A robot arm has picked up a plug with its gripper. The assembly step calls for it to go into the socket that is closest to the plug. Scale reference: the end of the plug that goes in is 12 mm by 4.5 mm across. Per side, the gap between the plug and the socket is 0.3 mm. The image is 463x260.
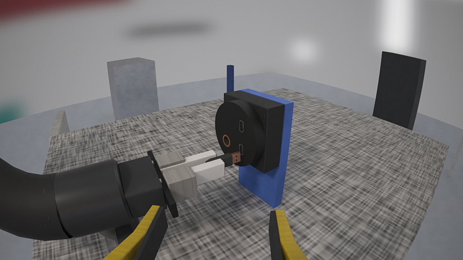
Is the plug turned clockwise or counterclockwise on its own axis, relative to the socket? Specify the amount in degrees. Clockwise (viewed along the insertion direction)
Hard to tell from this view: somewhere between 8.0° clockwise and 34.0° counterclockwise. I'd look again from closer, or from another side.

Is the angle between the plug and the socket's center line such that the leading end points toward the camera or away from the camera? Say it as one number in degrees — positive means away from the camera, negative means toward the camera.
-7.3

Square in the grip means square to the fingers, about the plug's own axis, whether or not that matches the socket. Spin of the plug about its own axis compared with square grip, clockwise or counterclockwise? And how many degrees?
Can't tell exactly from this view: probably between 11.0° clockwise and 31.0° counterclockwise. I'd look again from closer, or from another side.

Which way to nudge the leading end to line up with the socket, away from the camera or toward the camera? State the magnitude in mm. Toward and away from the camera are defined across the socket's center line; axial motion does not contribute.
Away, 2.0 mm

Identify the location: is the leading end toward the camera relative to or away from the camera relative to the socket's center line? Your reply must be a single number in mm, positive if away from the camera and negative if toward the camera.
-2.0
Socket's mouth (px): [241, 149]
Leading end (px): [239, 156]
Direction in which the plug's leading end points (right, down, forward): [0.87, -0.23, 0.44]
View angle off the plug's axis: 64.1°
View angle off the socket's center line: 55.9°
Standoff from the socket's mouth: 6.8 mm
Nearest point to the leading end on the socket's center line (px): [236, 151]
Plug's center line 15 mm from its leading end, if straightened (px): [229, 160]
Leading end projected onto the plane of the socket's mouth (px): [243, 154]
